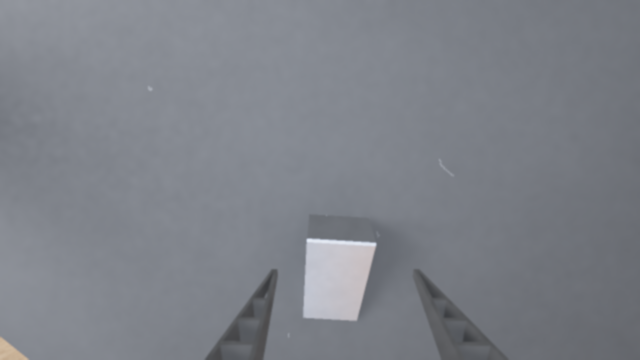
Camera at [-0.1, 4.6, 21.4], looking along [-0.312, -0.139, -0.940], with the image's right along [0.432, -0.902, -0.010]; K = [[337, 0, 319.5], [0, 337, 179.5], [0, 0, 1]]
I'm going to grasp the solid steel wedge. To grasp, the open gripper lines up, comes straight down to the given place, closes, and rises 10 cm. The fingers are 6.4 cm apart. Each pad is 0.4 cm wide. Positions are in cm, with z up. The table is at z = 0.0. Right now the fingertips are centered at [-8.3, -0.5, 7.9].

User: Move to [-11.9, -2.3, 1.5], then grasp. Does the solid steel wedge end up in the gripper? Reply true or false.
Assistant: true

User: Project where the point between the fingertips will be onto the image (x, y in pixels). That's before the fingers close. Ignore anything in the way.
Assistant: [338, 266]

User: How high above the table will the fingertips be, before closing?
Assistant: 1.5 cm

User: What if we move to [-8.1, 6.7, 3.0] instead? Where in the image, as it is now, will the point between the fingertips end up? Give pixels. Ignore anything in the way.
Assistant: [230, 173]

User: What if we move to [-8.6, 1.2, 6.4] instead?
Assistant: [310, 248]
